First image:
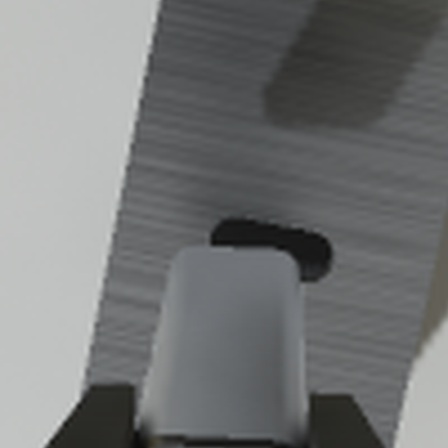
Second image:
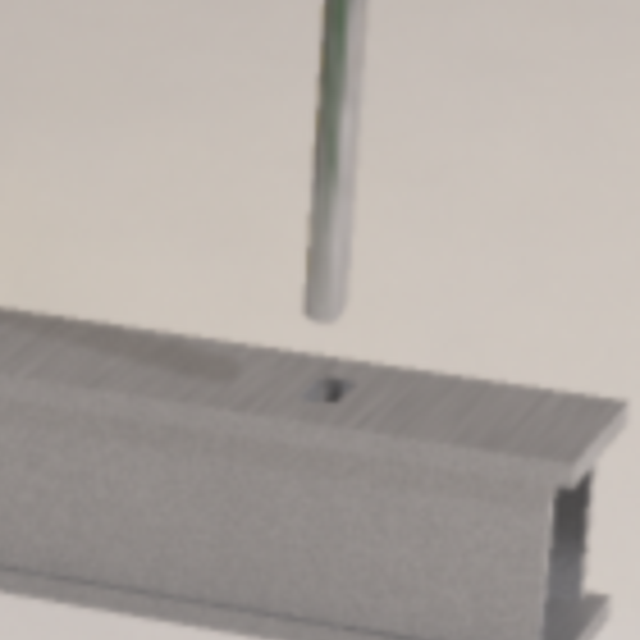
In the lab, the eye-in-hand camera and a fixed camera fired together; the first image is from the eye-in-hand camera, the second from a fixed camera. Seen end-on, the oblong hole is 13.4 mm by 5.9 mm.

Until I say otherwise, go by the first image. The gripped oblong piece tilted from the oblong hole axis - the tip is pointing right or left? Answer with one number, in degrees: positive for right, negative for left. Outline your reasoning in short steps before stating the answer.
Tip at (235, 272)
50 mm back along its center line: (222, 428)
If it were straight, that would be at (228, 432)
The difference has a component of 5.9 px left
At about 13.07 px/mm, that's 5.9 / 13.07 = 0.5 mm
Its back end leans asin(0.5 / 50) = 1° that way, so its tip points right
=> 1

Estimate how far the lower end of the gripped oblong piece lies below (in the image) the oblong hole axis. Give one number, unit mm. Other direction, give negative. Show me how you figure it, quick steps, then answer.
Tip at (235, 272), oblong hole at (271, 250)
Gap along the axis ≈ 13.0 mm
Pushed straight in, it lands at (236, 242)
Its miss has a component of 7.9 px toward the top of the picture
Scale that way ≈ 9.0 px/mm
Offset = 7.9 / 9.0 = 0.9 mm
=> -0.9

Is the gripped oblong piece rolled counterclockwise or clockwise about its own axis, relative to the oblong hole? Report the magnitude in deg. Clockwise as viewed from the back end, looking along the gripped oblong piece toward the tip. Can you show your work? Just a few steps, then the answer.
Across its tip, its midline runs from (177, 269) to (293, 275)
Matched to the oblong hole, that would run from (178, 260) to (292, 283)
So it's rolled about 9° counterclockwise
=> 9° counterclockwise

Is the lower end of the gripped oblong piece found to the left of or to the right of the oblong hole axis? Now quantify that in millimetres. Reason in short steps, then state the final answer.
Tip at (235, 272), oblong hole at (271, 250)
Gap along the axis ≈ 13.0 mm
Pushed straight in, it lands at (236, 242)
Its miss has a component of 35.0 px left
Scale that way ≈ 9.44 px/mm
Offset = 35.0 / 9.44 = 3.7 mm
=> 3.7 mm left
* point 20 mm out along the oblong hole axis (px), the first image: (273, 299)
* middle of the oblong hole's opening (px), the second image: (327, 390)
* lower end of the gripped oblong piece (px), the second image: (325, 311)
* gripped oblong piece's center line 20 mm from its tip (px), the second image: (334, 177)
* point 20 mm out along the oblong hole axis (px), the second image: (337, 258)
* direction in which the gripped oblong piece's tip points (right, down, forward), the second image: [-0.01, 0.96, 0.28]
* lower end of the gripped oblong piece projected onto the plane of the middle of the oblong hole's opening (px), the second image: (319, 396)
